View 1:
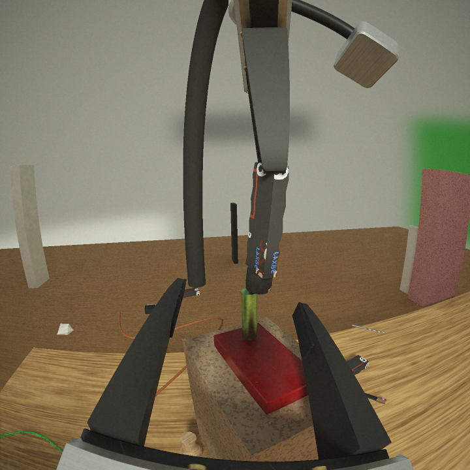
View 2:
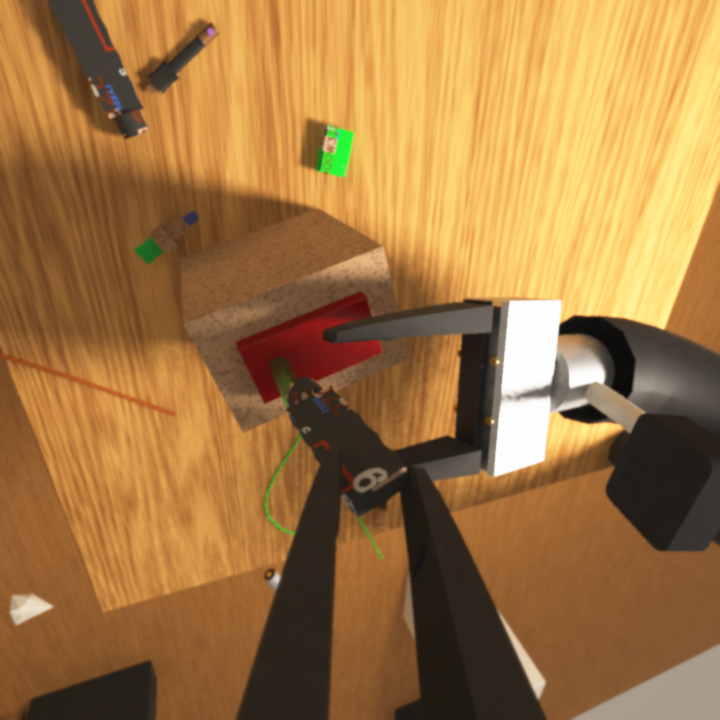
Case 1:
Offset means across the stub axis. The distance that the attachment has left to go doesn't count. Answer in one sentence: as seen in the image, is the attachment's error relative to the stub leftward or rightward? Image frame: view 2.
Its error is rightward.

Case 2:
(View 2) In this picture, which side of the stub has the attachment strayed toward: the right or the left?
It has strayed toward the right.

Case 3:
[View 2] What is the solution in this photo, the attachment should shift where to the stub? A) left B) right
A

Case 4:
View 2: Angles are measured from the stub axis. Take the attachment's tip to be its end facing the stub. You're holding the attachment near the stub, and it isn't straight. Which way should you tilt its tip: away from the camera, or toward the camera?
toward

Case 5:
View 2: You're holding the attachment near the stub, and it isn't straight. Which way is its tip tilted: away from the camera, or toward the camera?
away

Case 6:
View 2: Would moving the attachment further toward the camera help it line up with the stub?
No

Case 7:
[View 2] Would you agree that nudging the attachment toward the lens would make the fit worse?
Yes

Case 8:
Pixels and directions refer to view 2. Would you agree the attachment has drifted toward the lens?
Yes

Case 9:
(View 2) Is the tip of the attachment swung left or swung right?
It's swung left.

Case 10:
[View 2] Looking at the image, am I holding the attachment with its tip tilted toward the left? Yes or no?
Yes
